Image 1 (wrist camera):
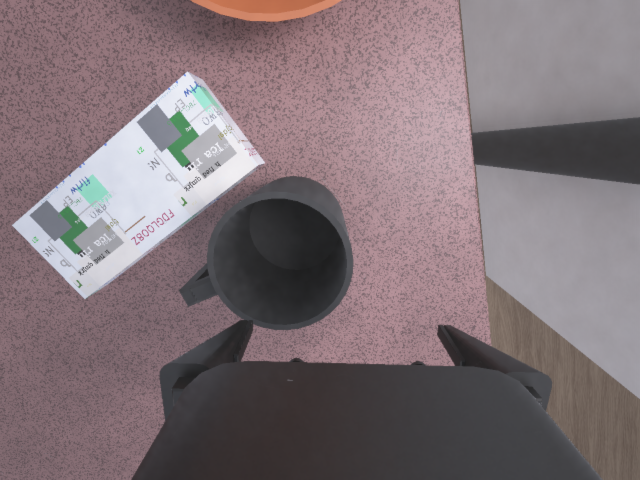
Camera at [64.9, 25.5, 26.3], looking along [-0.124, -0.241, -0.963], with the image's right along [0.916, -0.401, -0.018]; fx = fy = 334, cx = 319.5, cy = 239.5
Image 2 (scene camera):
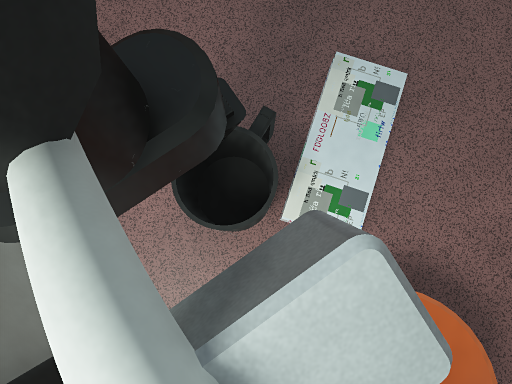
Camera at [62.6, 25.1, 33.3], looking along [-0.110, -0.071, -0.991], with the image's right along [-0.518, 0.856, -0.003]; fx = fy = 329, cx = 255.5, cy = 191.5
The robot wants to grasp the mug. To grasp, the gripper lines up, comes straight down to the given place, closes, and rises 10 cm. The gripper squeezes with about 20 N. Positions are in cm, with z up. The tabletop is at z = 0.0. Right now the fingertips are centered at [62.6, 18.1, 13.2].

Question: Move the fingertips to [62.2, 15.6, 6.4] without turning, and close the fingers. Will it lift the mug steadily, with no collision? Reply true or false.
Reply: false

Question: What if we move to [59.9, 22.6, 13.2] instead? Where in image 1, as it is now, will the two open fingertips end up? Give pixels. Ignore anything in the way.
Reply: [146, 259] and [339, 263]

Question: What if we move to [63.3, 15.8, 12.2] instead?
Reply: [291, 348] and [460, 353]
